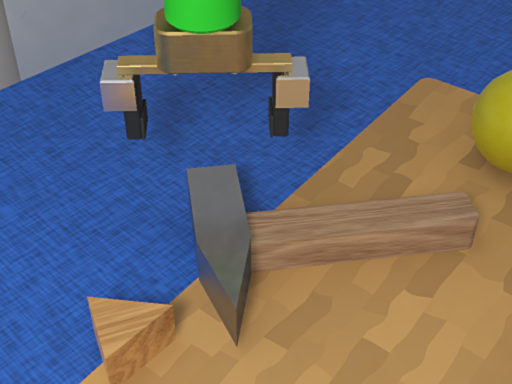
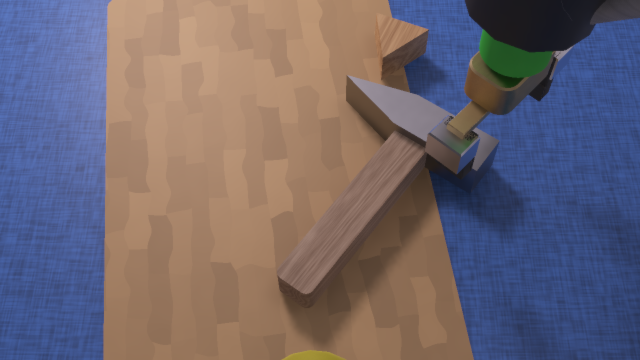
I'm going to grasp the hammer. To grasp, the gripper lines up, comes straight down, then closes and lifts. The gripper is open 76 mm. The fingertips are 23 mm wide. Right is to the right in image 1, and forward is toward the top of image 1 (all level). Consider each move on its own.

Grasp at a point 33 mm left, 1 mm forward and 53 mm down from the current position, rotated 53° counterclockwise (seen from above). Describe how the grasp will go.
The fingers miss it, and close on air.

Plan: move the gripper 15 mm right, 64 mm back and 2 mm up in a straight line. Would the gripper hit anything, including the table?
No.

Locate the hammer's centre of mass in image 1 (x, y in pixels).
(230, 235)
